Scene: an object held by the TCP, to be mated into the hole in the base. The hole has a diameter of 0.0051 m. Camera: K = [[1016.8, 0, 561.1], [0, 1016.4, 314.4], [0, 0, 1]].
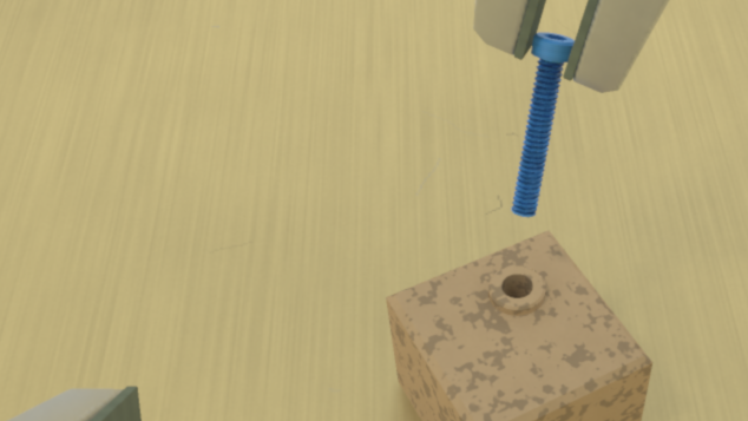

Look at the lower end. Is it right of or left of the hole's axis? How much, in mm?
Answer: Right, 0.8 mm
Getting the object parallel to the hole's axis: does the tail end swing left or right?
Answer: Left
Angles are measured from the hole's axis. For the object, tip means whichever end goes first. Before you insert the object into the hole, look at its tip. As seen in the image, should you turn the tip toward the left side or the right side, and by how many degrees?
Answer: The right side, 9 degrees
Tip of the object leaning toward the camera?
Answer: Yes
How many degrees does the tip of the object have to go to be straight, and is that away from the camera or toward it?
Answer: 26°, away from the camera
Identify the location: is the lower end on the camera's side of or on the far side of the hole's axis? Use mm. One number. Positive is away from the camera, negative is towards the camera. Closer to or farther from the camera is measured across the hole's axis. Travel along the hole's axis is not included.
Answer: 3.5
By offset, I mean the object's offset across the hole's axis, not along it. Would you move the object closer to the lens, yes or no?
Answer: Yes
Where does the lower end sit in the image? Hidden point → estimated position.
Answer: [523, 212]
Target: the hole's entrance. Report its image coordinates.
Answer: [517, 286]
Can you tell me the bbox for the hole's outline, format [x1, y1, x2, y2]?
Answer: [501, 274, 532, 298]
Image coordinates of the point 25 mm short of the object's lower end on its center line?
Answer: [552, 51]
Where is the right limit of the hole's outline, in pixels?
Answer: [533, 286]
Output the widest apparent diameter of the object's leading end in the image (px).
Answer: 25 px
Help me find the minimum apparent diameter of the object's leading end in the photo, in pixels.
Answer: 9 px
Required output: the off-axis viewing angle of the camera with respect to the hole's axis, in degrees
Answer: 39 degrees
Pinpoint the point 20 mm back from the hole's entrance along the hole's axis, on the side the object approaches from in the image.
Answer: [518, 199]
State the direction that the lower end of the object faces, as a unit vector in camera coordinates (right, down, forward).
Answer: [-0.19, 0.88, 0.43]
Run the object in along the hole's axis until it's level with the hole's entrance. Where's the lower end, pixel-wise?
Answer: [522, 269]
